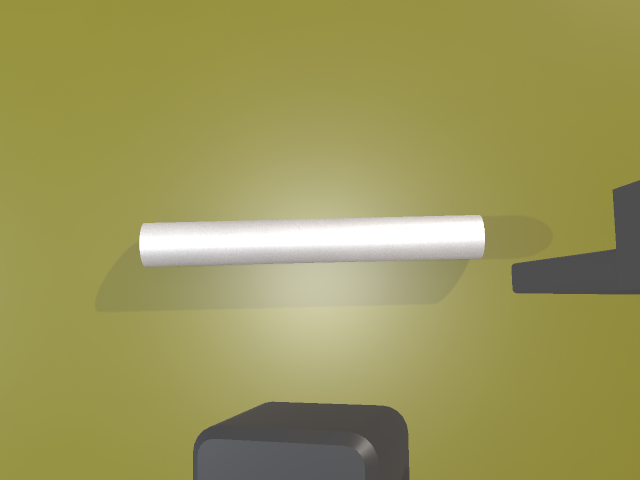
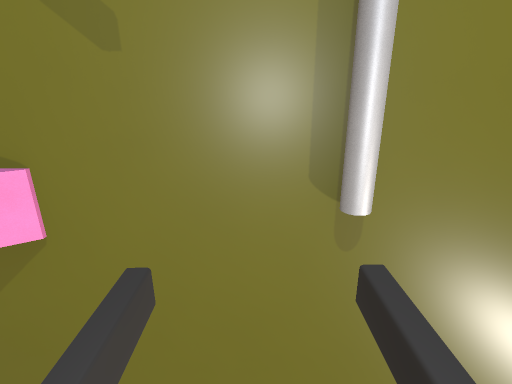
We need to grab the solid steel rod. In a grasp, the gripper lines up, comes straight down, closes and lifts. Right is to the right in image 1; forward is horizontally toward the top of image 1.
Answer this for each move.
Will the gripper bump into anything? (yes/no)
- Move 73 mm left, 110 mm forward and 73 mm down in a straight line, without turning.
yes
